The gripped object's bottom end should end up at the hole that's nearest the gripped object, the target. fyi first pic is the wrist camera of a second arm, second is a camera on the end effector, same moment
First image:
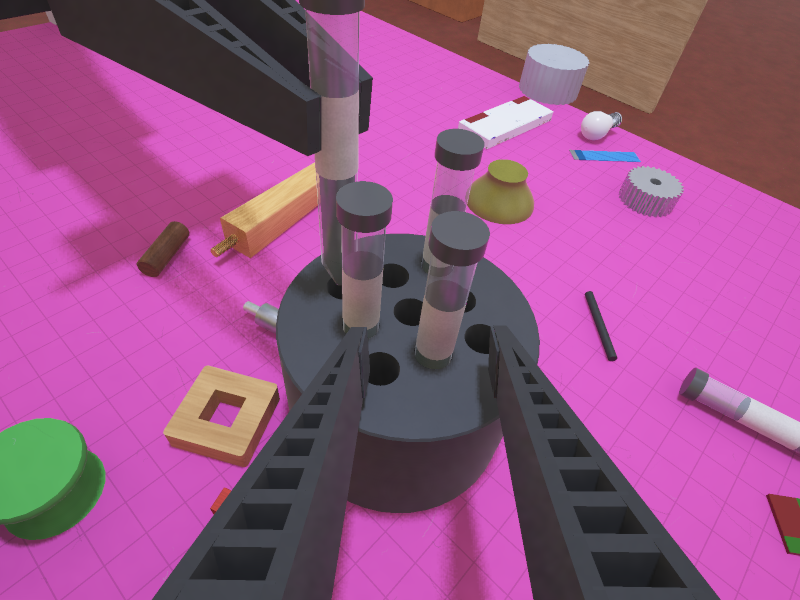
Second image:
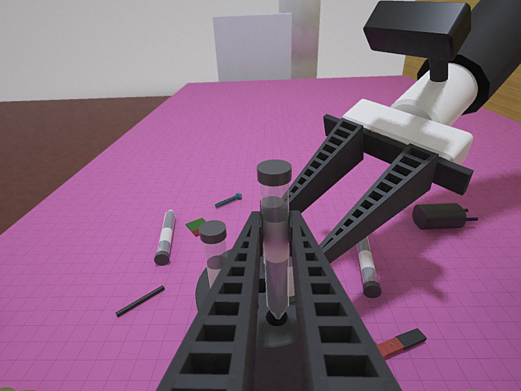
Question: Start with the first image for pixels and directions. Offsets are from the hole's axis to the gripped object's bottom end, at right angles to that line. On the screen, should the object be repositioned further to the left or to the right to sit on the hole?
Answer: It should be repositioned further to the right.

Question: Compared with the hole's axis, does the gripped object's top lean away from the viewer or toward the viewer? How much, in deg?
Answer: away, 1 degree
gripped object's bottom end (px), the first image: (340, 282)
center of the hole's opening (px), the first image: (344, 286)
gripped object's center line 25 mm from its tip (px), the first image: (338, 231)
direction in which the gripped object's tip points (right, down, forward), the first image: [-0.07, 0.67, 0.74]
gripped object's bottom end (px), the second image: (278, 317)
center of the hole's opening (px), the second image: (276, 316)
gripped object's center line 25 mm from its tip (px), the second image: (277, 288)
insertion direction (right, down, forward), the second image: [0.04, 0.87, 0.49]
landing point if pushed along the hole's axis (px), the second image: (278, 318)
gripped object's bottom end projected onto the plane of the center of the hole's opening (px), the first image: (340, 285)
